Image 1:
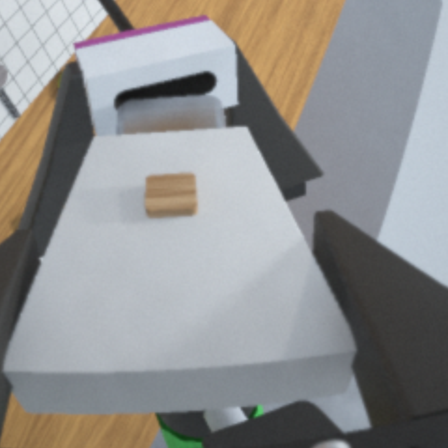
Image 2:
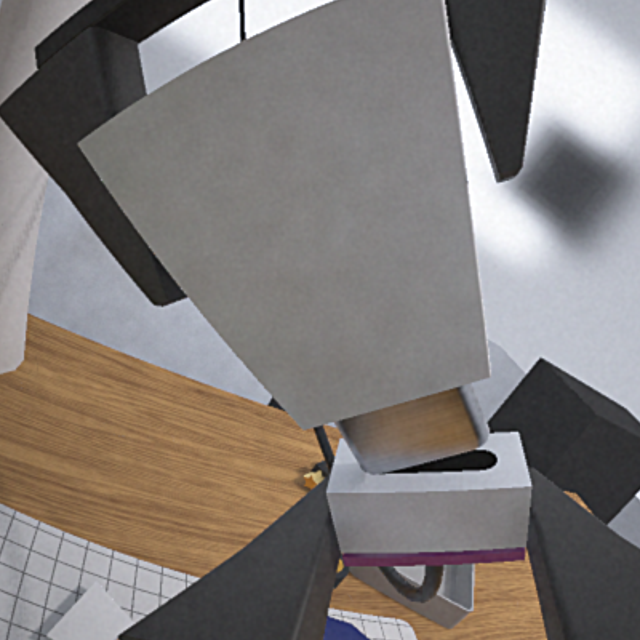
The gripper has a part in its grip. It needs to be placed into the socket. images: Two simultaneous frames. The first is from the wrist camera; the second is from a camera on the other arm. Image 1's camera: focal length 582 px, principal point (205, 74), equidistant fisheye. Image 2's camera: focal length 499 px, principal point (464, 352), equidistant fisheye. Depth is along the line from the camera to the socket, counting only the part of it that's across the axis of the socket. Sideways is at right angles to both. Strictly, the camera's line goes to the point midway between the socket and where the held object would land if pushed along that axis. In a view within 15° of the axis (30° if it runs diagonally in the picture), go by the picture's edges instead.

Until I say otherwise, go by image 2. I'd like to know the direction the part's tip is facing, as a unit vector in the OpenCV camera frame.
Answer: [0.30, 0.81, 0.50]
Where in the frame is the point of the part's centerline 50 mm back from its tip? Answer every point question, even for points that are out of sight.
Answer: (318, 219)
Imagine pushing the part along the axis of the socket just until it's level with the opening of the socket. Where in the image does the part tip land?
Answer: (426, 467)
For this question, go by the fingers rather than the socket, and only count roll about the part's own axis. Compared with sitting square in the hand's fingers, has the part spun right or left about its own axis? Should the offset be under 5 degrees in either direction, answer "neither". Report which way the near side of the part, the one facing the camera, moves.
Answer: neither
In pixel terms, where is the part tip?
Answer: (425, 452)
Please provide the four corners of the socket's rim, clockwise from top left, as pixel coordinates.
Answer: (362, 452), (494, 448), (498, 469), (358, 474)
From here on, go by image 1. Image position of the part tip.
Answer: (169, 106)
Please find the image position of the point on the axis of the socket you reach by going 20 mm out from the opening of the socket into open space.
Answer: (191, 132)
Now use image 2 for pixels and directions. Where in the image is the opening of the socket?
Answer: (428, 461)
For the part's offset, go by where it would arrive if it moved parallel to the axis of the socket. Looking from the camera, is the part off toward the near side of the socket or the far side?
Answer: Near side
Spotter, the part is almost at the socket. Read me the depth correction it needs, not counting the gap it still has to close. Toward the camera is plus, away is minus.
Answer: -2.0 mm
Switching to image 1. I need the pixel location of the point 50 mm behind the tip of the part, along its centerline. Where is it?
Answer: (175, 259)
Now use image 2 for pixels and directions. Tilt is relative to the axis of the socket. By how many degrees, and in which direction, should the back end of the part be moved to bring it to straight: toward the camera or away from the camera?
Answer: 4°, away from the camera
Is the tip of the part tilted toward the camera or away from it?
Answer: away
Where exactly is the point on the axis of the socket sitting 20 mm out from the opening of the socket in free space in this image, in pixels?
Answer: (422, 377)
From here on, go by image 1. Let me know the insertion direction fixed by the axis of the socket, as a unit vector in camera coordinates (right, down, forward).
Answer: [-0.35, -0.45, 0.83]
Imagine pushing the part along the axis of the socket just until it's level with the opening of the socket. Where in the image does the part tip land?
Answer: (165, 99)
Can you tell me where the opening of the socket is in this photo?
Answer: (166, 92)
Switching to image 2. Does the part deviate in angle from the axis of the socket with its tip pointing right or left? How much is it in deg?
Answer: Right, 17 degrees
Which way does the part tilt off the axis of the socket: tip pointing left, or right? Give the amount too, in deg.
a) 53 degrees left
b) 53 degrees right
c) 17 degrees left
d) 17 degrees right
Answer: d
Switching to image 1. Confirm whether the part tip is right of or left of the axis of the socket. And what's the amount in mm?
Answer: Left, 1.1 mm
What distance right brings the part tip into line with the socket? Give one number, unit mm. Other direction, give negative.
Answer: 1.1
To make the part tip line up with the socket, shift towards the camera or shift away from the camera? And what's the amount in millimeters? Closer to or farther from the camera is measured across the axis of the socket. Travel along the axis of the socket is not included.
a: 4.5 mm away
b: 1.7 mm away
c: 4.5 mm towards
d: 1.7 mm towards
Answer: d
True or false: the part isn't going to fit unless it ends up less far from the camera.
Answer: True
